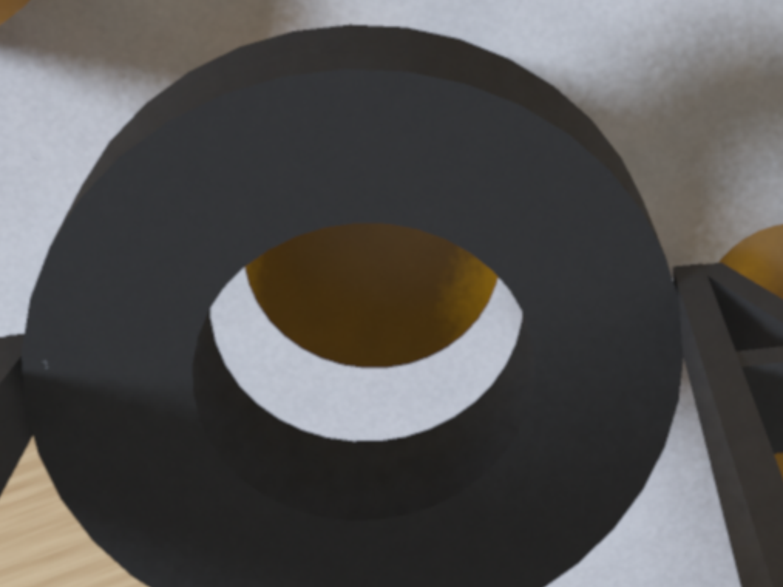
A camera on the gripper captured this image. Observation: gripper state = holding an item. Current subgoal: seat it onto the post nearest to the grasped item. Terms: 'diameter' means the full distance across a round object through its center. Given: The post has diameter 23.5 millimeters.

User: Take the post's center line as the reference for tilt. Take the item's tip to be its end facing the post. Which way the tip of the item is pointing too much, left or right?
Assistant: It points too much to the left.

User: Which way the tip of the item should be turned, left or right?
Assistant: It should be turned to the right.

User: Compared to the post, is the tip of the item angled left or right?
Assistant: Left.

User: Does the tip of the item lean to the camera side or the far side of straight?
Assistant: It leans to the camera side, by 2°.

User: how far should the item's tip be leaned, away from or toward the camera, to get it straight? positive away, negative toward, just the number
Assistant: +2°

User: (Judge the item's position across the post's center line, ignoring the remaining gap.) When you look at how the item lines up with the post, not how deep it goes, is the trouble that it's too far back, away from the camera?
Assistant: No

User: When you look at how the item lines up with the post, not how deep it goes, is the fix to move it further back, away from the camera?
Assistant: Yes

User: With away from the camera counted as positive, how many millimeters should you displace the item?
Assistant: 0.7 mm

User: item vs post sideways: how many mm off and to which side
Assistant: 0.6 mm, right

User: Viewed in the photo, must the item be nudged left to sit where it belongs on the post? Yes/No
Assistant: Yes

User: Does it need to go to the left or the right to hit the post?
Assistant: left
